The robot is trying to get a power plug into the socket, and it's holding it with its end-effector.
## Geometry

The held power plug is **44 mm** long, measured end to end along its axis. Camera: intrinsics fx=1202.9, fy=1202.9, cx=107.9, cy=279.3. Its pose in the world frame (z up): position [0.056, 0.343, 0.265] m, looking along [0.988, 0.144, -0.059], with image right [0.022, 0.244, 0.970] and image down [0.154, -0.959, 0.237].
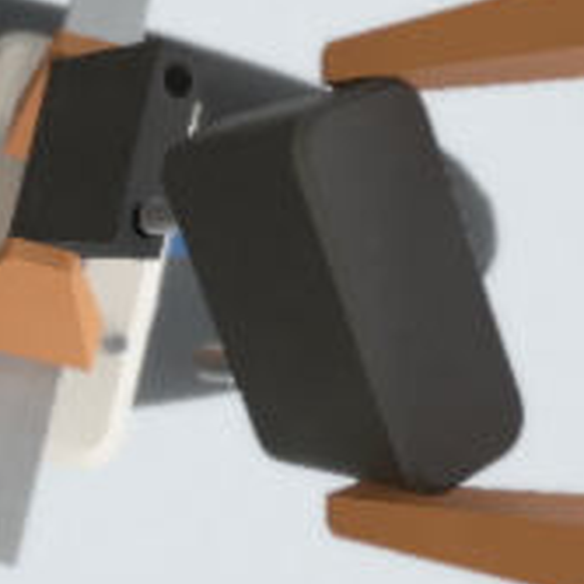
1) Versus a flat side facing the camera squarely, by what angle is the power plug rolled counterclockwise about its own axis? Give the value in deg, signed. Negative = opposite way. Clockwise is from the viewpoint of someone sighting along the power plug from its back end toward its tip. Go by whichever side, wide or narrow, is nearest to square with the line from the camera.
22
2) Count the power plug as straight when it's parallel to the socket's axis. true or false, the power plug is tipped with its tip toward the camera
false
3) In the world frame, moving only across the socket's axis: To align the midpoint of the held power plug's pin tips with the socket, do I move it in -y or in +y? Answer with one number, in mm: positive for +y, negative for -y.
18.1
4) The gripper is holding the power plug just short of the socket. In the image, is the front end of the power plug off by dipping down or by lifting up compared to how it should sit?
down
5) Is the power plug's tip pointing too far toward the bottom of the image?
Yes
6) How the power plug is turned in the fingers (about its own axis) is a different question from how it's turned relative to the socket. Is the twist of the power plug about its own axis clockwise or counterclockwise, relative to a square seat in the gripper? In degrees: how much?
counterclockwise, 22°
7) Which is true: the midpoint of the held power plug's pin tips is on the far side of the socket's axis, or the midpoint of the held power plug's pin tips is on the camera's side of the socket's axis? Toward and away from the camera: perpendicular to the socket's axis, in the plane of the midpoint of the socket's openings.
camera's side
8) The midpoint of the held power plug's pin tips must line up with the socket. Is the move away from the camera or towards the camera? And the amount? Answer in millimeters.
away, 4.7 mm
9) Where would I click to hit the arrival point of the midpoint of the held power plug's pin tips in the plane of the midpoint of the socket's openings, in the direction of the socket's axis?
(135, 287)
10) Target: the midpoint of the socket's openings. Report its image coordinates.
(161, 149)
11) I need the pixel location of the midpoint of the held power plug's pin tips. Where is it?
(180, 290)
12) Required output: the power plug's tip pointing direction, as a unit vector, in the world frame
[0.89, 0.02, -0.46]
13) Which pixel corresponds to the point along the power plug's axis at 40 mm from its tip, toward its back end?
(391, 287)
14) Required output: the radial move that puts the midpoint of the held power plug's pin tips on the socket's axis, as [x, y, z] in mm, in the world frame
[-0.8, 18.1, -0.9]
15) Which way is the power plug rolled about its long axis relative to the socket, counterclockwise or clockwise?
counterclockwise
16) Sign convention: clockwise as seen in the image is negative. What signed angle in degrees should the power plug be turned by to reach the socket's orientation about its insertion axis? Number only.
-38
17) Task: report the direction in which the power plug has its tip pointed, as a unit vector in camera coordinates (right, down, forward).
[-0.42, 0.01, 0.91]
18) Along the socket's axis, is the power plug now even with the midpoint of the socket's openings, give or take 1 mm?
no
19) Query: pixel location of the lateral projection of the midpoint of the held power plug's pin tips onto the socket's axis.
(208, 145)
